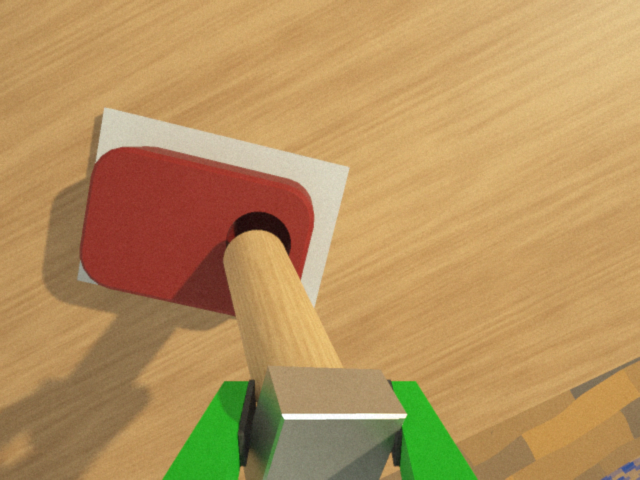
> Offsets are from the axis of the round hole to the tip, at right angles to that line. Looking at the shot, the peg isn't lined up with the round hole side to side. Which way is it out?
Left
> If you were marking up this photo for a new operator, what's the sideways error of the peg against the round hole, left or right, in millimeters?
Left, 1 mm
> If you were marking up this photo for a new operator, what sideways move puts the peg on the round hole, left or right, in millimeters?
Right, 1 mm
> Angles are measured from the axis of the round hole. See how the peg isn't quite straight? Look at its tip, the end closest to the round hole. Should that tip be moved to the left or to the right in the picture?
Right
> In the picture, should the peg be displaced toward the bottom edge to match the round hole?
No
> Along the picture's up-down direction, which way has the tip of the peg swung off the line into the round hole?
Upward
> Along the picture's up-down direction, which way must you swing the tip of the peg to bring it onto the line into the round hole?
Downward
